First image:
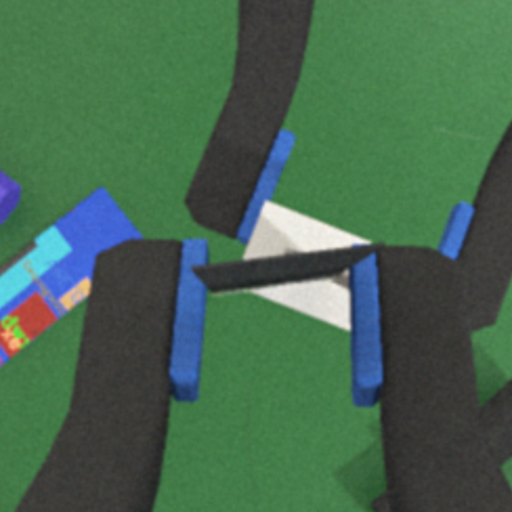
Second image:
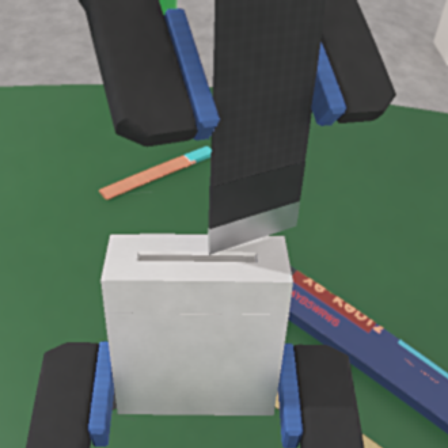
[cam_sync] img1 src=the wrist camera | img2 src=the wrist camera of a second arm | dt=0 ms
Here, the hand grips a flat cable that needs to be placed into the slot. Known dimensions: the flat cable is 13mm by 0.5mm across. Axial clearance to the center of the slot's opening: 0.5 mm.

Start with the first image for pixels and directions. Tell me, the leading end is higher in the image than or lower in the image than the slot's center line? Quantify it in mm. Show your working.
Leading end at [272, 285], slot at [344, 280]
Gap along the axis ≈ 0.5 mm
Pushed straight in, it lands at [272, 285]
Its miss has a component of 5.3 px toward the bottom of the picture
Scale that way ≈ 9.17 px/mm
Offset = 5.3 / 9.17 = 0.6 mm
So: 0.6 mm lower

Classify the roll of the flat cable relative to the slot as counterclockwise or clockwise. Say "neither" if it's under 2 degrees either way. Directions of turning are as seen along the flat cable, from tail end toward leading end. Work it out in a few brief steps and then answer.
Across its leading end, its midline runs from [213, 293] to [331, 278]
Matched to the slot, that would run from [217, 264] to [327, 307]
So it's rolled about 29° counterclockwise
So: counterclockwise

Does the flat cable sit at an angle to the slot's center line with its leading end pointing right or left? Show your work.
Leading end at [272, 285]
30 mm back along its center line: [282, 267]
If it were straight, that would be at [270, 303]
The difference has a component of 12.6 px right
At about 12.95 px/mm, that's 12.6 / 12.95 = 1.0 mm
Its tail end leans asin(1.0 / 30) = 2° that way, so its leading end points left
So: left

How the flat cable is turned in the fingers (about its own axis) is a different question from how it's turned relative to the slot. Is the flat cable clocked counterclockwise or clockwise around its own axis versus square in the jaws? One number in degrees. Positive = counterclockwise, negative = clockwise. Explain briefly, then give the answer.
Across its leading end, its midline runs from [213, 293] to [331, 278]
Square in the fingers, that would run from [213, 284] to [331, 287]
So it's rolled about 9° counterclockwise
So: 9

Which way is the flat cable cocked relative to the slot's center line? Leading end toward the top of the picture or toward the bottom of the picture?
down
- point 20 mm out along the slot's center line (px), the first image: [359, 289]
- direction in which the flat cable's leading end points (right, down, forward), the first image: [-0.05, 0.09, 0.99]
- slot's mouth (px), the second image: [197, 256]
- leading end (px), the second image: [253, 238]
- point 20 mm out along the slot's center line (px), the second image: [198, 102]
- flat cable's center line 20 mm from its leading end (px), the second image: [266, 96]
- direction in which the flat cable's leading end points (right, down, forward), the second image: [0.00, 0.63, 0.78]
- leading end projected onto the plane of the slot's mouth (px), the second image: [253, 241]

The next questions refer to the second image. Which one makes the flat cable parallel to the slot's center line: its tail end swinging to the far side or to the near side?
far side

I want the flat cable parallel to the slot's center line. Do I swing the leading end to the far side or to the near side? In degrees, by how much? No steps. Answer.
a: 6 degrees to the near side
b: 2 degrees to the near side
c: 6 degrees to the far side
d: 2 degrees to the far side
a

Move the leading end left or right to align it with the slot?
left

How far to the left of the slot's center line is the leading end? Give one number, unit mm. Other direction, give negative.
-6.9
